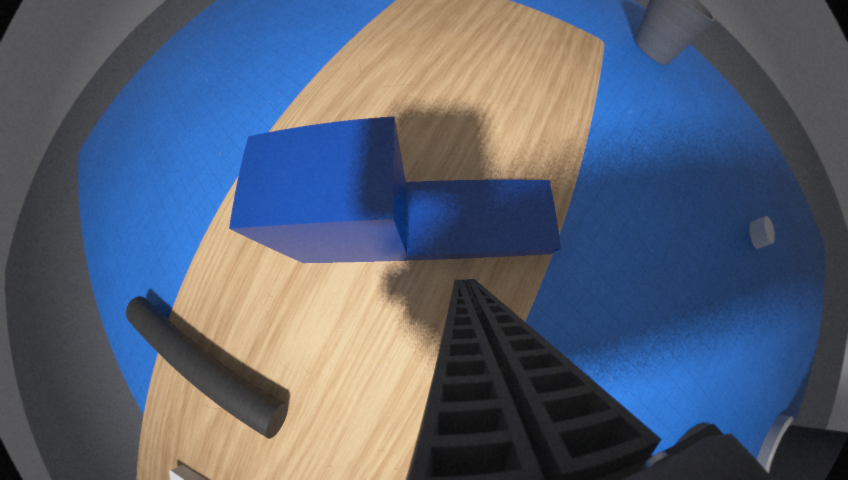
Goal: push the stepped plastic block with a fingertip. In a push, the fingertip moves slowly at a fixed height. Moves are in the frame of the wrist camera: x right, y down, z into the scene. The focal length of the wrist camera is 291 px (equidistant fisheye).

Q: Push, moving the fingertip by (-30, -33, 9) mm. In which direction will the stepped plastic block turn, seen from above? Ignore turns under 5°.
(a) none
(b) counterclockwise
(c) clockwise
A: b

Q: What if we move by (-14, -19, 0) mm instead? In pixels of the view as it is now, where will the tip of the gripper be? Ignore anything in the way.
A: (438, 249)

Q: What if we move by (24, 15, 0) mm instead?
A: (506, 310)
